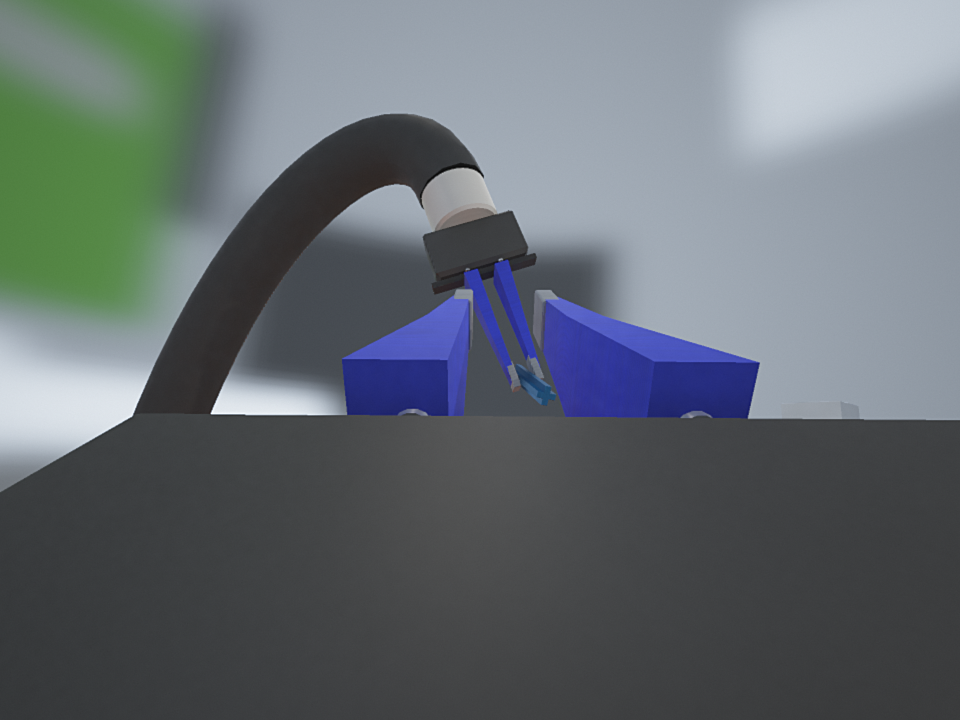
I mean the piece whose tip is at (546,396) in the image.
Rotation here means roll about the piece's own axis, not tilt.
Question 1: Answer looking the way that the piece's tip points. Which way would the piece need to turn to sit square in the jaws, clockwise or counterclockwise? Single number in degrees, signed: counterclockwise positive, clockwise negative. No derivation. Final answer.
-28.7

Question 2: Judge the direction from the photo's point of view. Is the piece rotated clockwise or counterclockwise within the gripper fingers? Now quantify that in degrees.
clockwise, 28.7 degrees

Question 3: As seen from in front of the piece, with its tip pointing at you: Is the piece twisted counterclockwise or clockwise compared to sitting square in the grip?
clockwise
